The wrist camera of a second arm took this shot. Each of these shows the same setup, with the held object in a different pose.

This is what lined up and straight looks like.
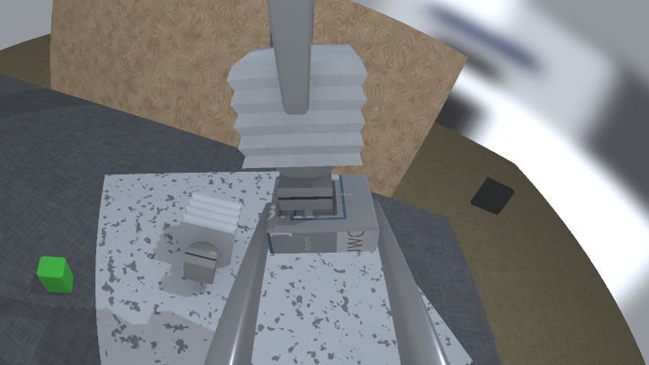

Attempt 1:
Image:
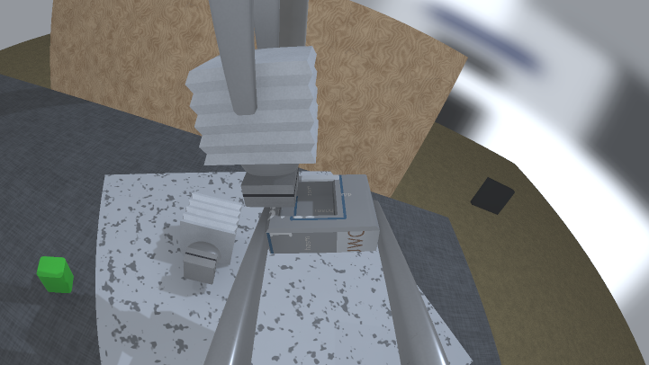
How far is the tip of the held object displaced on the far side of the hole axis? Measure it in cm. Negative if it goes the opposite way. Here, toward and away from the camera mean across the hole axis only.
0.57
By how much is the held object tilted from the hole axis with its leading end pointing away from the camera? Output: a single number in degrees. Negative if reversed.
-1
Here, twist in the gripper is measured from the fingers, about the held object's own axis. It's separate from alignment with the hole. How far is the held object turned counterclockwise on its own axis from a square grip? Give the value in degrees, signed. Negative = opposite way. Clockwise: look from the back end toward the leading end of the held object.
1
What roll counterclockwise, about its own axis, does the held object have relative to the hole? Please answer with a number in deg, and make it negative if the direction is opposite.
-2
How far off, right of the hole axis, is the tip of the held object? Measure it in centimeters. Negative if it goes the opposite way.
-1.71
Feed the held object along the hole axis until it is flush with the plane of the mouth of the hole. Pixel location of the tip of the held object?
(273, 193)
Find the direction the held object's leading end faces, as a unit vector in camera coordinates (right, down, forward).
[0.02, 0.81, 0.58]

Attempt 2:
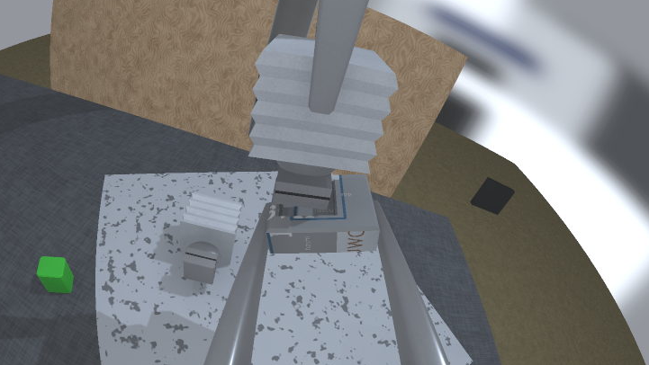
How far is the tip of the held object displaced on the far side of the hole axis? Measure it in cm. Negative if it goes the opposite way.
-0.03
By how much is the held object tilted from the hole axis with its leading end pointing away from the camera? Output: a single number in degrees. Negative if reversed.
3
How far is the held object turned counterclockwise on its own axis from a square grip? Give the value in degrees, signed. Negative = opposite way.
0
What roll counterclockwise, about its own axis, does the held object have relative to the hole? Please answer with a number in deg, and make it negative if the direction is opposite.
0
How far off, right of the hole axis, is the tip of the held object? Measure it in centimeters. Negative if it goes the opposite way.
-0.27
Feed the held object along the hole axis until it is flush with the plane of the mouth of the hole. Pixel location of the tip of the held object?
(301, 196)
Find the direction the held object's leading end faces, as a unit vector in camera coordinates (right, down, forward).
[-0.18, 0.78, 0.60]

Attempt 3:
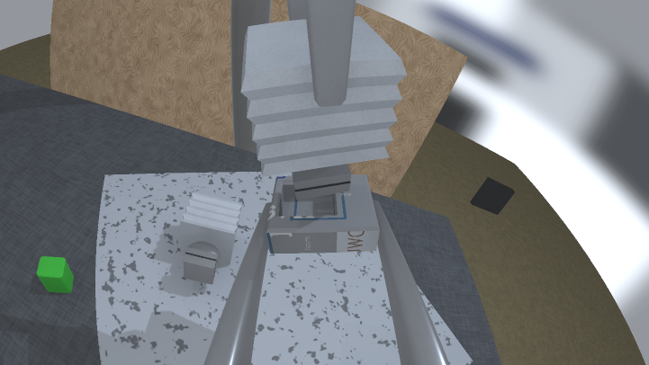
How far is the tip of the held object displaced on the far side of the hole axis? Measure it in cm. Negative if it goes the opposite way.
0.06
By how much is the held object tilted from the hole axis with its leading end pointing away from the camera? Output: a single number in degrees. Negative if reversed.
16
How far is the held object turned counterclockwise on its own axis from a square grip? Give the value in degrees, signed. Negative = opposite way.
0
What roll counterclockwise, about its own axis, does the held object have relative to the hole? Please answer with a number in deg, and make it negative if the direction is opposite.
10
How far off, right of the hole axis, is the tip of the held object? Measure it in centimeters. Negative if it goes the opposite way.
0.61
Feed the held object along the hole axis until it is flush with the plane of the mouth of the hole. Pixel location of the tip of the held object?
(318, 194)
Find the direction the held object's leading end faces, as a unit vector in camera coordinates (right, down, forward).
[0.01, 0.62, 0.79]

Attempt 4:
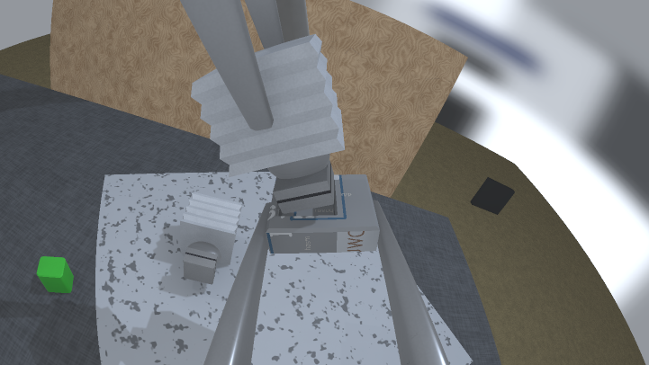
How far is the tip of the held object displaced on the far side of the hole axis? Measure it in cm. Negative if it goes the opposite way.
-0.34
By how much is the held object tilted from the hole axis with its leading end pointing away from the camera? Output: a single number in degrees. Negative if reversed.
-3
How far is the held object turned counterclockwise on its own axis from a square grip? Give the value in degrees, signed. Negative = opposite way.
2
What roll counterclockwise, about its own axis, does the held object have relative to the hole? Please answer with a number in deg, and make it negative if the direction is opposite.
-2
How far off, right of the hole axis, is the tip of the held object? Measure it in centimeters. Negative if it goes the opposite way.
0.16
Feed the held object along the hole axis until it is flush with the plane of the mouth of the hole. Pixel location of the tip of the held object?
(310, 200)
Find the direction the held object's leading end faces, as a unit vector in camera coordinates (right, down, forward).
[0.26, 0.80, 0.54]

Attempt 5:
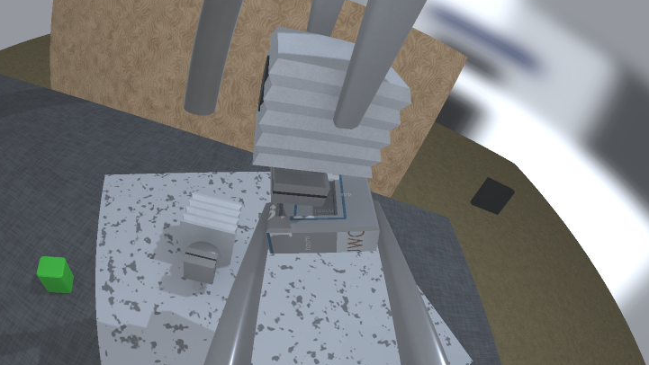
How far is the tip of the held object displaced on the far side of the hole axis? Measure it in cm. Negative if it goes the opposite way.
0.08
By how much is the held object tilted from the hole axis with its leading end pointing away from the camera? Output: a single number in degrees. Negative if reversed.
9
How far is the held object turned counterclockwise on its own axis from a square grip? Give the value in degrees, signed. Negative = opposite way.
-8
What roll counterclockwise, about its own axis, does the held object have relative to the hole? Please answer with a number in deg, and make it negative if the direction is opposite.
8
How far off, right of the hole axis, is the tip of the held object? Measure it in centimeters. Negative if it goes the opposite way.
-0.58
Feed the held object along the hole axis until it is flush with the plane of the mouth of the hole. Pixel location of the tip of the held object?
(295, 196)
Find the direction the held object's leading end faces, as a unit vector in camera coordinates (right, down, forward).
[-0.27, 0.69, 0.67]

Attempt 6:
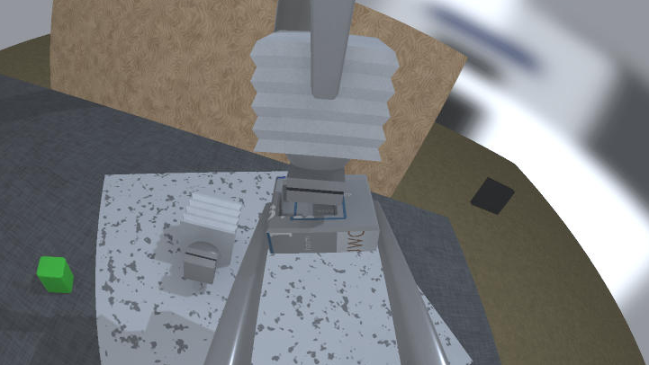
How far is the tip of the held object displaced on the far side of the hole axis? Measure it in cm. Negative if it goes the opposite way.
-0.34
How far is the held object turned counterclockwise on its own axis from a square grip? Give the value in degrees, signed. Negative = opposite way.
-3
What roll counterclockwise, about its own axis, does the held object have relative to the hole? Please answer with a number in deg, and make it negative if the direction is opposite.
-3
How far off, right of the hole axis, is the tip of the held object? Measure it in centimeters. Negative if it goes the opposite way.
0.45
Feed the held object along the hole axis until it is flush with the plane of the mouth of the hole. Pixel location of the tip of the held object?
(316, 199)
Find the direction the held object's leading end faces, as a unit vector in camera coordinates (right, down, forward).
[-0.07, 0.81, 0.59]

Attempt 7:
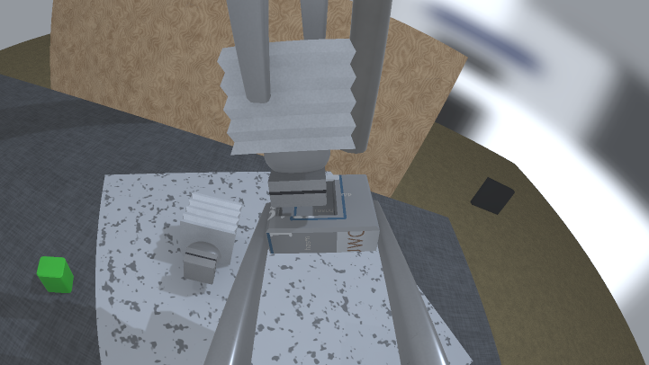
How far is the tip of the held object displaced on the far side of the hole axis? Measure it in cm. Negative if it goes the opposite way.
-0.46
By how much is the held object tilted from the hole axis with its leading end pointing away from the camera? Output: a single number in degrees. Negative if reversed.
-7
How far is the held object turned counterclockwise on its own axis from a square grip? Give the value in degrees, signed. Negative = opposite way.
22
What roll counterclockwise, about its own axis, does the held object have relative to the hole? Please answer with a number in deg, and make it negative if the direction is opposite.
1
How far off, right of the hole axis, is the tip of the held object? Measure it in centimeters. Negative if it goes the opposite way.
-0.34
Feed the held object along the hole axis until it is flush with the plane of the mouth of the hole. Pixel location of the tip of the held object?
(300, 202)
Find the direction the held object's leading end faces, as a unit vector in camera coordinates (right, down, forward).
[0.03, 0.88, 0.48]
